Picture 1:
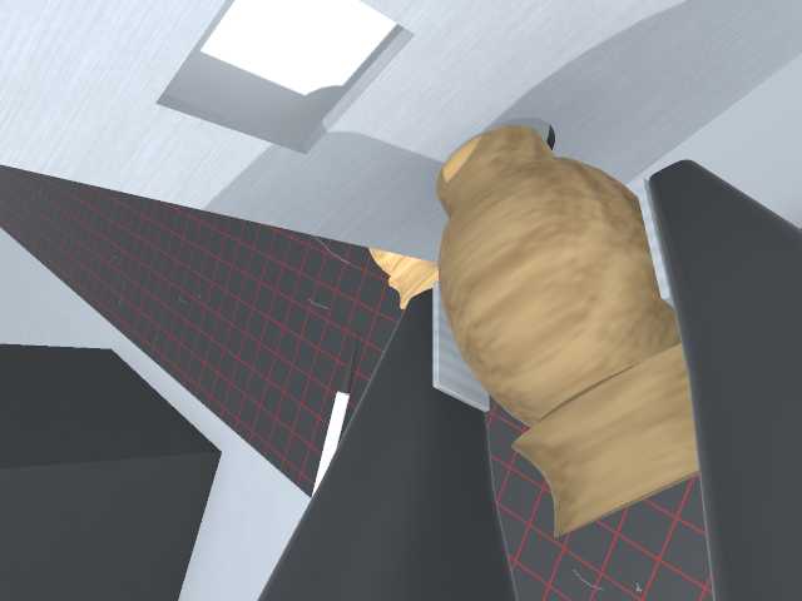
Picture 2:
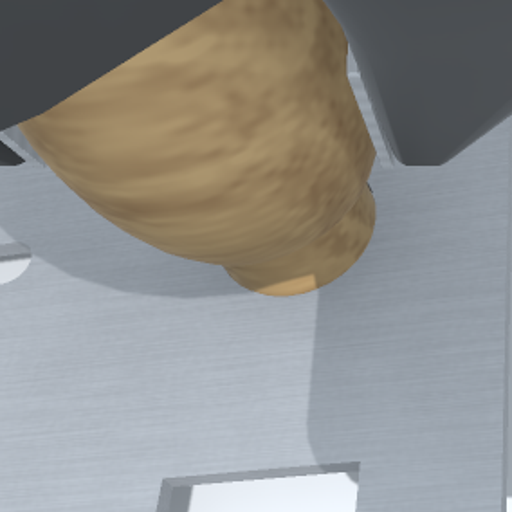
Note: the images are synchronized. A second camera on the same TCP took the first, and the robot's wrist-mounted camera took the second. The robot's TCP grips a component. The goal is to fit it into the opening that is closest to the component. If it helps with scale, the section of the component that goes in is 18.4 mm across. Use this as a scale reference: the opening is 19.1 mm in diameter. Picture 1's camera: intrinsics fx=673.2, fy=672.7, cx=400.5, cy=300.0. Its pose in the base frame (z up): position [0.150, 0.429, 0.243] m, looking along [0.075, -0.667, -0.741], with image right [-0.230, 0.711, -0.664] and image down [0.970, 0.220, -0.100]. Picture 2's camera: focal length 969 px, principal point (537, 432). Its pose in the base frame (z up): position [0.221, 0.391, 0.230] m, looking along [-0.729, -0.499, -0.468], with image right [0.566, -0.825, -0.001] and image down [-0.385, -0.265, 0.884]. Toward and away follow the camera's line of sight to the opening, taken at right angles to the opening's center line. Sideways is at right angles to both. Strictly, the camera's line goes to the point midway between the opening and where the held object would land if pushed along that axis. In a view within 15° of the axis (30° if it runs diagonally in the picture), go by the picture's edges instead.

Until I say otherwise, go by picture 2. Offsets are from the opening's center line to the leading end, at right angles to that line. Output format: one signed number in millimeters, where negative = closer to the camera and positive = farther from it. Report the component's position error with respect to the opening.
-2.1
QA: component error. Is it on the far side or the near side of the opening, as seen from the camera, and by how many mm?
Near side, 2.1 mm
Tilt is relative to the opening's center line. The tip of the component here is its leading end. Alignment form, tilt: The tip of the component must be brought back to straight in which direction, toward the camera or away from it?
The tip must be brought back 2° away from the camera.
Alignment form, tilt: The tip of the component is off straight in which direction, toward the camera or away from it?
The tip is off straight by 2° toward the camera.
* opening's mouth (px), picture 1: (499, 162)
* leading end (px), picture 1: (488, 165)
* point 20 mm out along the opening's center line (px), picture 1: (555, 266)
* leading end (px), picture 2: (301, 234)
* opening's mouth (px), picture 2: (296, 224)
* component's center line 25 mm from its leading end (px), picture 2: (190, 53)
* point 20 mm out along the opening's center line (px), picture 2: (212, 91)
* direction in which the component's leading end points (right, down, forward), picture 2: [0.20, 0.49, 0.85]
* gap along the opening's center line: 0.4 mm
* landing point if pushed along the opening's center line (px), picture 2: (302, 236)
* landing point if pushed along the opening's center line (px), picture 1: (487, 163)
